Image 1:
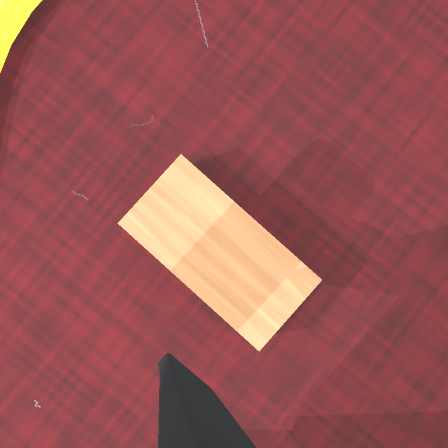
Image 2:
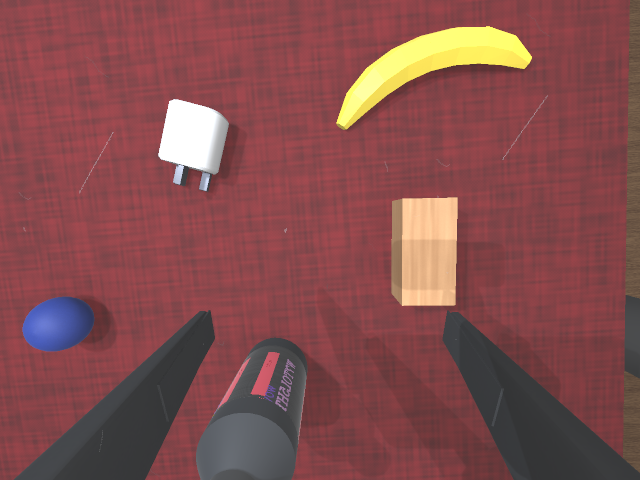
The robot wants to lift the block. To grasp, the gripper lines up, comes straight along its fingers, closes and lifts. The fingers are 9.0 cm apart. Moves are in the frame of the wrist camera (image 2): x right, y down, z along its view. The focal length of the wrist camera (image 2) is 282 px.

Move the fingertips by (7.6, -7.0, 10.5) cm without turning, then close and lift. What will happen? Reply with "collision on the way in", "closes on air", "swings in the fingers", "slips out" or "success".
success

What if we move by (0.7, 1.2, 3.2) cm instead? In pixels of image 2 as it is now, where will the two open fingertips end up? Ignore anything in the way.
(250, 328) and (429, 329)

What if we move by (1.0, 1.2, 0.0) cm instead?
(238, 356) and (470, 357)
